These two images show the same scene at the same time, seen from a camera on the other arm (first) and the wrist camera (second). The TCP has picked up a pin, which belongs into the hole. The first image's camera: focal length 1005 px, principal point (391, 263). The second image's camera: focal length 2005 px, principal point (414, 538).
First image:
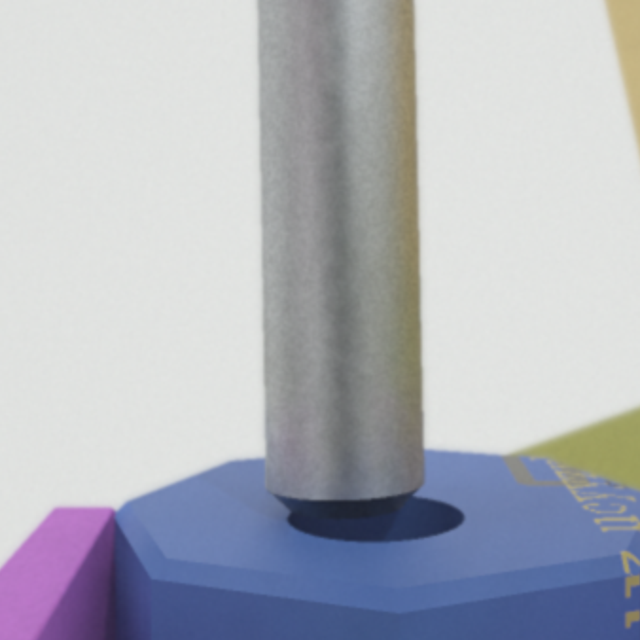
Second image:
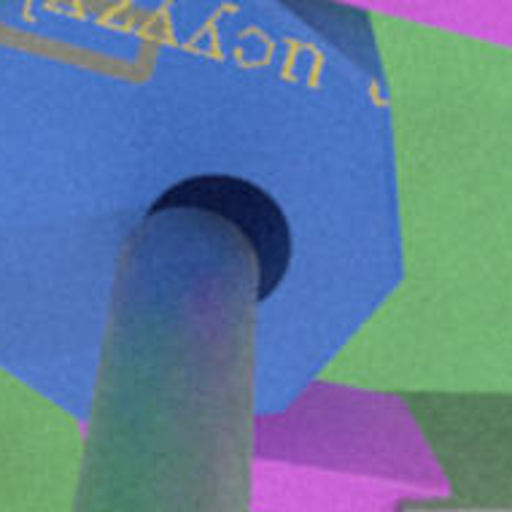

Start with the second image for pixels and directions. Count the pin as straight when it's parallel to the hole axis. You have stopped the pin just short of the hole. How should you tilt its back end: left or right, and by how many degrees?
Right, 2°
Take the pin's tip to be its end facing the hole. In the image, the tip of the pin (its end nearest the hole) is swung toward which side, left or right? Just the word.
right
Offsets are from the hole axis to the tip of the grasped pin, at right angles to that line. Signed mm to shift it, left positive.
-2.7 mm
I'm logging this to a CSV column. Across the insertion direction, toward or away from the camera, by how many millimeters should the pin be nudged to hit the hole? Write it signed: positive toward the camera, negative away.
1.9
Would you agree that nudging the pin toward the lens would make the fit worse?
No
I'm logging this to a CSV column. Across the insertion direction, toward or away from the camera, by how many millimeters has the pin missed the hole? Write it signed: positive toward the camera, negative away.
-1.9
